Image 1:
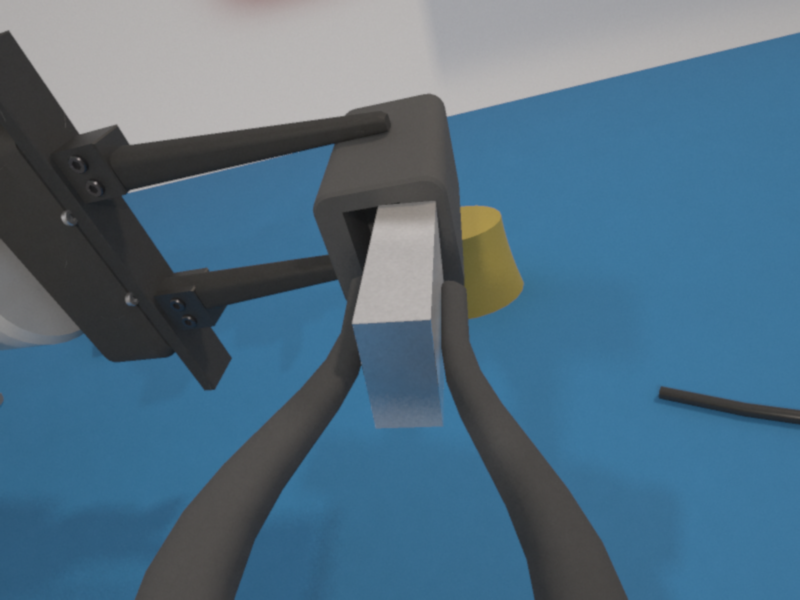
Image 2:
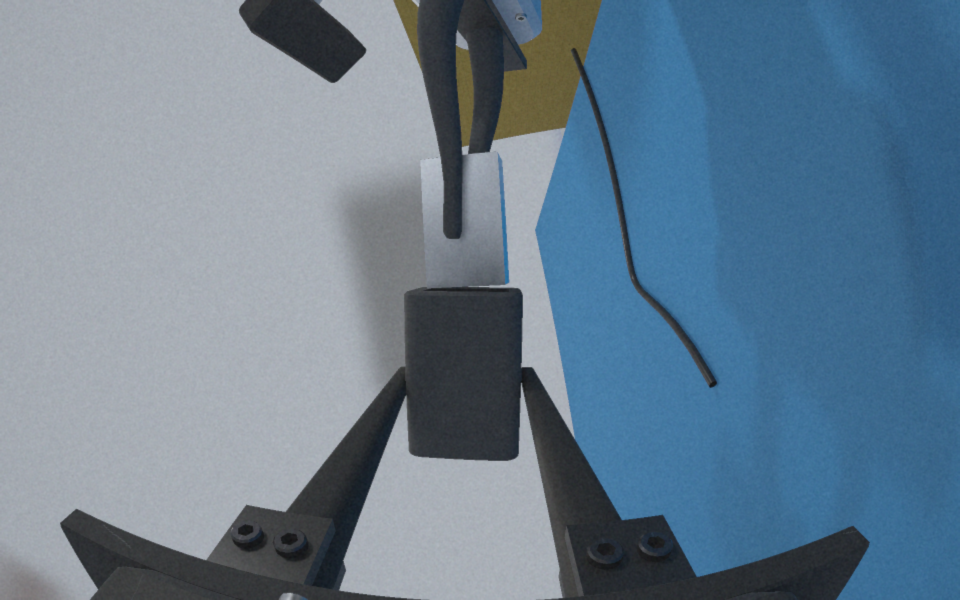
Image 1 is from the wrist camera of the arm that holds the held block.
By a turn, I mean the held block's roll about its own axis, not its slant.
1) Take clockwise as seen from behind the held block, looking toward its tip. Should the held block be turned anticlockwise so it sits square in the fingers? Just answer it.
No
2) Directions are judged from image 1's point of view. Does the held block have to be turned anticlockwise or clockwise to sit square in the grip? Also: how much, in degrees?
Clockwise, 10°
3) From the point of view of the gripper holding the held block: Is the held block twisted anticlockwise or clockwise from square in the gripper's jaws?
Anticlockwise
